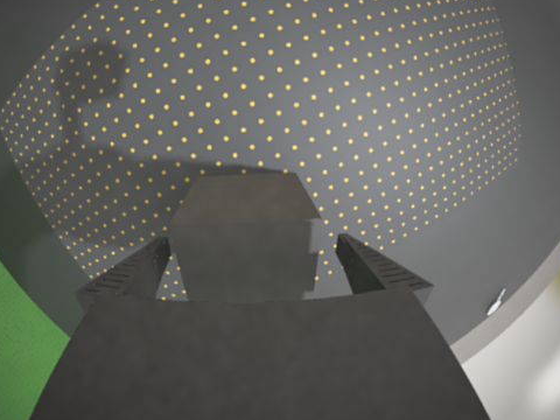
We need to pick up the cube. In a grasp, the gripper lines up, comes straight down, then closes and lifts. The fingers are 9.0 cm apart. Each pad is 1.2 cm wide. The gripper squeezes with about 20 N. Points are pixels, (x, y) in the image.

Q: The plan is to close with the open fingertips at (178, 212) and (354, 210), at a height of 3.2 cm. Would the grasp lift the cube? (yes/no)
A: yes
